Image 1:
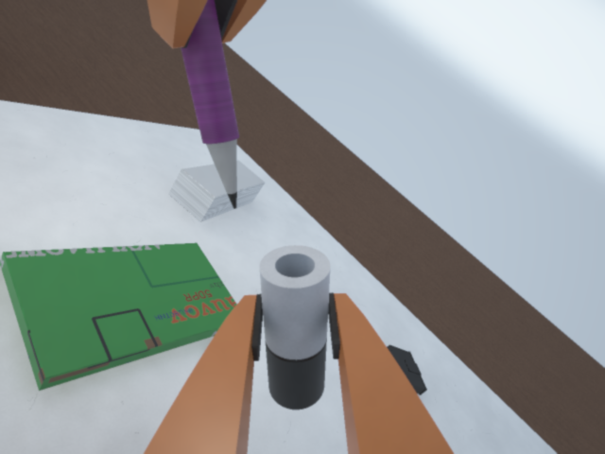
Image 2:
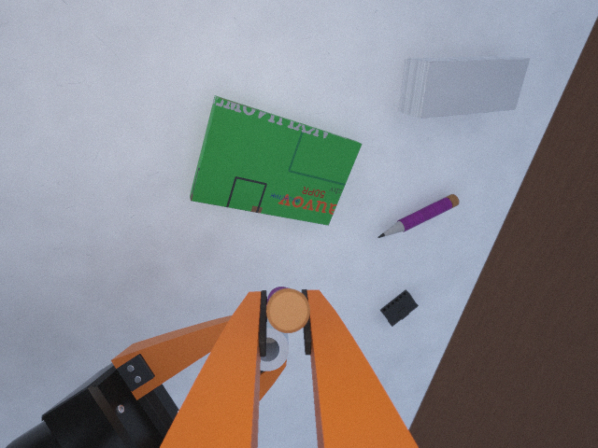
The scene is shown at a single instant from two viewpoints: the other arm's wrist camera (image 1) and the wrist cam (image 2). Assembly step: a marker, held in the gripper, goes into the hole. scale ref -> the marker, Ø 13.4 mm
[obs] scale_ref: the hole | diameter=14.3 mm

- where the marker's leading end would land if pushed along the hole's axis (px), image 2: (279, 294)
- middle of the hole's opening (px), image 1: (294, 264)
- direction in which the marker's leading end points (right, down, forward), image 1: [0.11, 0.90, 0.42]
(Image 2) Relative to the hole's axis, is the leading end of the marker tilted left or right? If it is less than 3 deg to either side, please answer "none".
none
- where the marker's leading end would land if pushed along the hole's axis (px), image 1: (237, 231)
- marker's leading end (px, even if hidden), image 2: (279, 298)
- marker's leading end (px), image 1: (235, 208)
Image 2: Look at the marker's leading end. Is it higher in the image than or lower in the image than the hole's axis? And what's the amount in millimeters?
32 mm higher
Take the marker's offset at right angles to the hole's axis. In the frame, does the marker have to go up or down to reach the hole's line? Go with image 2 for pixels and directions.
It has to go down in the frame.
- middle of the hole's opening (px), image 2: (267, 349)
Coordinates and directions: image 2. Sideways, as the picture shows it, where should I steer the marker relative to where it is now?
Further left
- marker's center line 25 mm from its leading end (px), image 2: (281, 300)
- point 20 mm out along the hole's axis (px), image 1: (294, 215)
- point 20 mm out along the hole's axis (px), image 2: (266, 362)
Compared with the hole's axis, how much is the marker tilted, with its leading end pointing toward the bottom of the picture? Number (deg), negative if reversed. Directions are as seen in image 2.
9
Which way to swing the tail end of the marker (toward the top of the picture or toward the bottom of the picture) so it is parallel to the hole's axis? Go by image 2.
down
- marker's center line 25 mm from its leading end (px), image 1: (222, 145)
